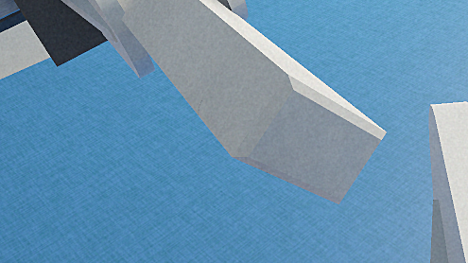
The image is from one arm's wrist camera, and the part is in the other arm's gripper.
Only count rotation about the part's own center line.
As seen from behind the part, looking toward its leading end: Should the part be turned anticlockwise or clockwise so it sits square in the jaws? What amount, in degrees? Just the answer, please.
30.1° anticlockwise
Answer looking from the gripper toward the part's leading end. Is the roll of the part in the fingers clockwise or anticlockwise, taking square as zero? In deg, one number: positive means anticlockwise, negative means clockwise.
-30.1
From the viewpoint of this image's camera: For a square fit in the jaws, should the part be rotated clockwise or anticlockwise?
Clockwise
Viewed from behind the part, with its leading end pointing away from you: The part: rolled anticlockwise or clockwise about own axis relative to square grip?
Clockwise
